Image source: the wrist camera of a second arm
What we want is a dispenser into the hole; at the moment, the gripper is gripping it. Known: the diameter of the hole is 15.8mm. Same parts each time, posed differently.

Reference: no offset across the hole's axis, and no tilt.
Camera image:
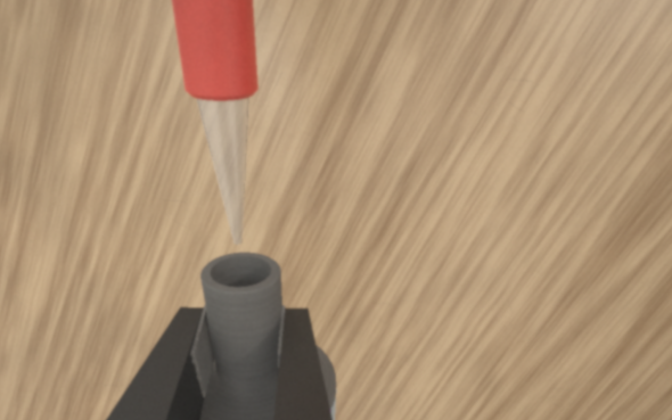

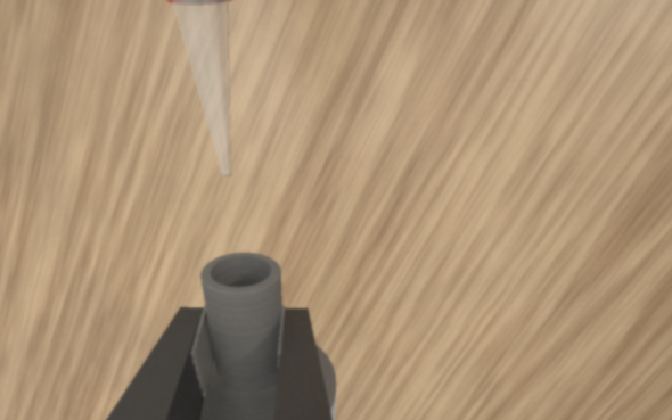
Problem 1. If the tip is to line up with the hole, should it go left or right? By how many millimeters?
1 mm right
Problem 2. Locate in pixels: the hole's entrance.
(241, 270)
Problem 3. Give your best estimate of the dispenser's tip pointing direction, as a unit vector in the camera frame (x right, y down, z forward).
[0.05, 0.86, 0.50]
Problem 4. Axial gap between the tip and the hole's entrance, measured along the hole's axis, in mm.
24 mm

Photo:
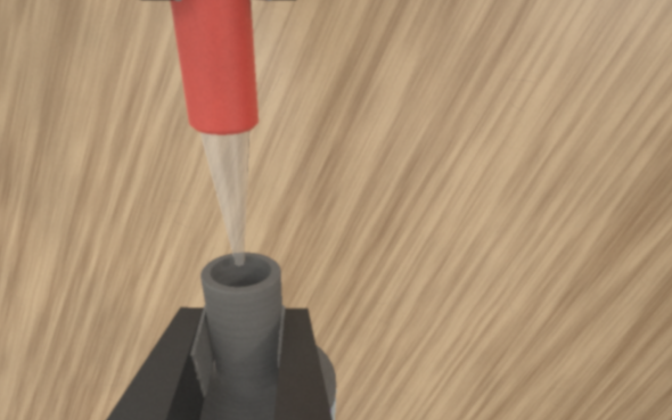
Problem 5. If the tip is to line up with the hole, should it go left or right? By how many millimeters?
0 mm
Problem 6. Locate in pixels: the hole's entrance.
(241, 270)
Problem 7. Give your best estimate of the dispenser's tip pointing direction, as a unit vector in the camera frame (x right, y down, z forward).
[-0.02, 0.78, 0.62]
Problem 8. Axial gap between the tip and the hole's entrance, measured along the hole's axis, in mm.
2 mm

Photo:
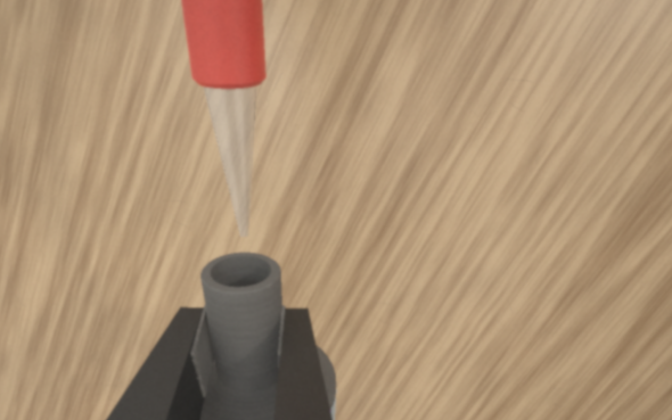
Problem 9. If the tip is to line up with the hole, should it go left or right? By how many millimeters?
2 mm left
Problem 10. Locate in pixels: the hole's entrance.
(241, 270)
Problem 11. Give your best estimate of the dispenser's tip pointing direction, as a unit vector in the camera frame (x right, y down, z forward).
[-0.02, 0.78, 0.62]
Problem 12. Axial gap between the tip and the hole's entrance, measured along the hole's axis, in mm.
10 mm

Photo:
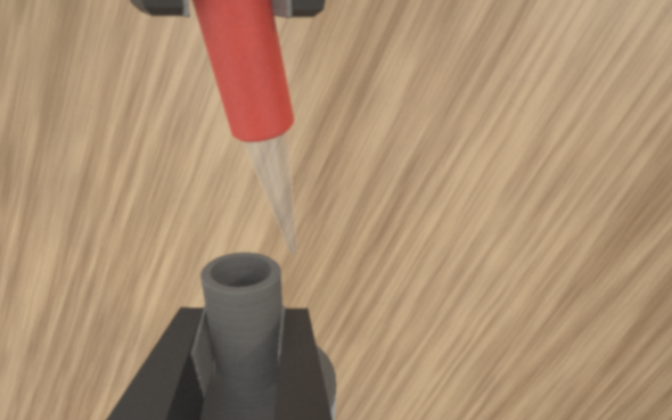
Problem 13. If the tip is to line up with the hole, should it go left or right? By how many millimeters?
14 mm left
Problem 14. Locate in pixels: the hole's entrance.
(241, 270)
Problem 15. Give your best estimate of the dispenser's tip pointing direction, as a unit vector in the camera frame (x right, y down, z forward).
[0.16, 0.71, 0.69]
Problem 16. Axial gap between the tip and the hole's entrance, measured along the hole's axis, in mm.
0 mm

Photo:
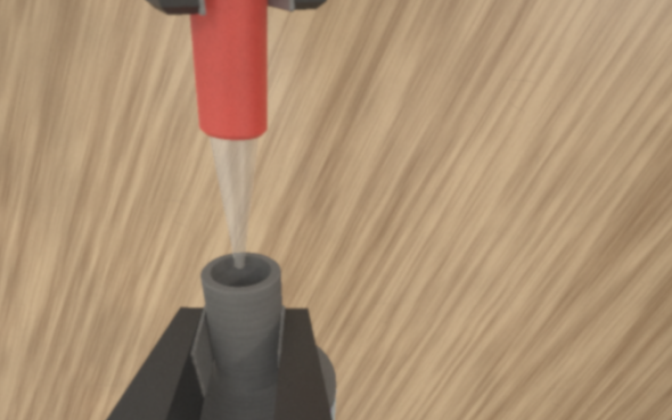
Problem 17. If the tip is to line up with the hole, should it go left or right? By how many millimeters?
0 mm
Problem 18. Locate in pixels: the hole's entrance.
(241, 270)
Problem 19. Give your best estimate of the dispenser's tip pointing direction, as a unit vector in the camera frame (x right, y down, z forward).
[-0.07, 0.79, 0.60]
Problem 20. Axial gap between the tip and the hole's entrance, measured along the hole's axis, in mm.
0 mm

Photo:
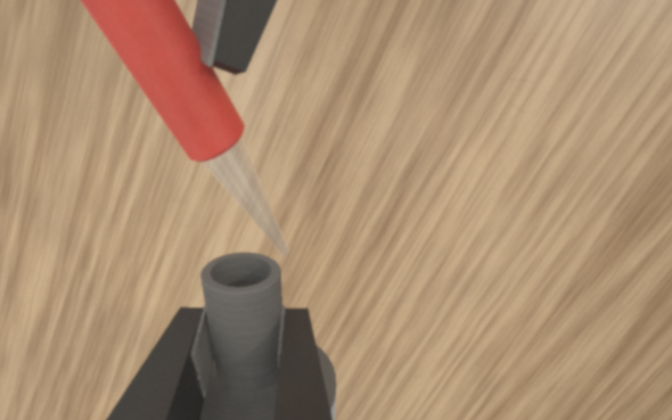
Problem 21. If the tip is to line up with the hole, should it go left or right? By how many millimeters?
12 mm left
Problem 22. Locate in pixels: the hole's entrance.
(241, 270)
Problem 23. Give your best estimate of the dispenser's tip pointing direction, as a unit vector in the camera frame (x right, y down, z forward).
[0.40, 0.61, 0.69]
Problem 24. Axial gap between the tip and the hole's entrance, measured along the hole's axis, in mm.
1 mm
